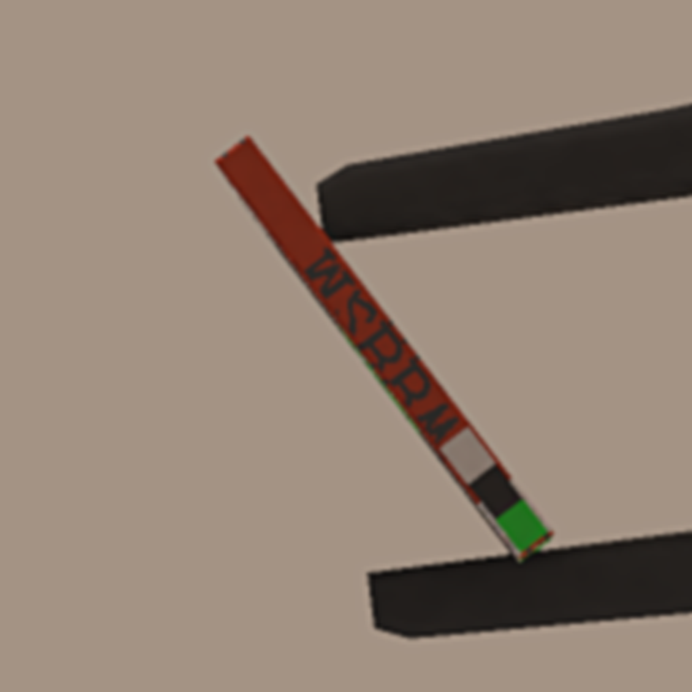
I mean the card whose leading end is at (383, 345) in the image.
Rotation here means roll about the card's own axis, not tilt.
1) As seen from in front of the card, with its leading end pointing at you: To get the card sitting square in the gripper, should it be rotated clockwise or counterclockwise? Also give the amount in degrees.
Clockwise, 30°
